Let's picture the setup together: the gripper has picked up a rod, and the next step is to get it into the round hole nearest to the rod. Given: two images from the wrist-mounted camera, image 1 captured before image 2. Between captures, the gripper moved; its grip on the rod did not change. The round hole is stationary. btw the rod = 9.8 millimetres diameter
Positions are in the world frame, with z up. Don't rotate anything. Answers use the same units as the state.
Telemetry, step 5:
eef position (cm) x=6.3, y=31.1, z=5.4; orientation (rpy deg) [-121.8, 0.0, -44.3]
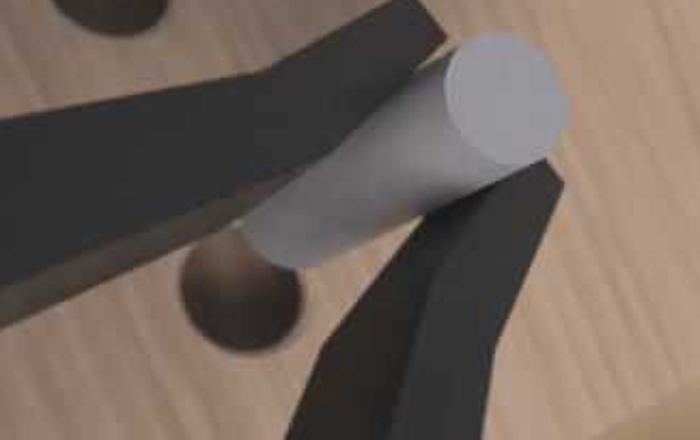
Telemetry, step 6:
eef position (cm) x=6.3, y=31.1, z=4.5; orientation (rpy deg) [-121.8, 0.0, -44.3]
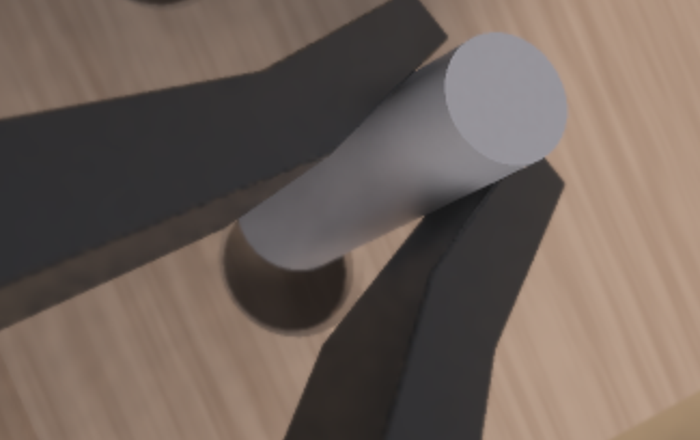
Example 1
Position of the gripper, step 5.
x=6.3, y=31.1, z=5.4
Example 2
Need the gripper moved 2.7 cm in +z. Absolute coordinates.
x=6.3, y=31.1, z=7.2
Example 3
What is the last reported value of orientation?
[-121.8, 0.0, -44.3]
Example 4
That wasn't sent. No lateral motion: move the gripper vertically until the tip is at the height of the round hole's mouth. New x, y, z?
x=6.3, y=31.1, z=3.5
